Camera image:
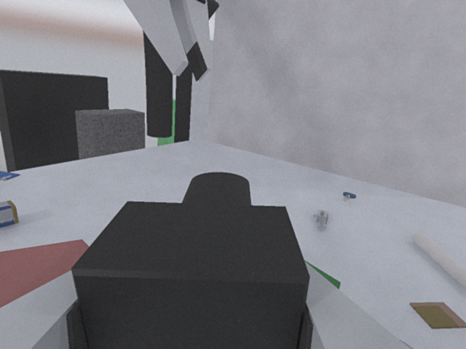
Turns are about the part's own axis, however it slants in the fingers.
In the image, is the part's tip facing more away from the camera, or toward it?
Away
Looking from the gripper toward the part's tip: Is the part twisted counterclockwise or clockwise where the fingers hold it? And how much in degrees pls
0 degrees
